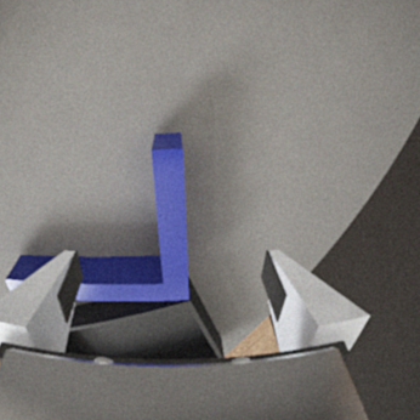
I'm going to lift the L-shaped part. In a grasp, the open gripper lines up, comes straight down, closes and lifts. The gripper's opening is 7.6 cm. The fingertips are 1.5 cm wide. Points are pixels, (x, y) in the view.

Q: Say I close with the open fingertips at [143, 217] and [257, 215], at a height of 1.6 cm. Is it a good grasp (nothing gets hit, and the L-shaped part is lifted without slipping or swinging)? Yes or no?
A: Yes
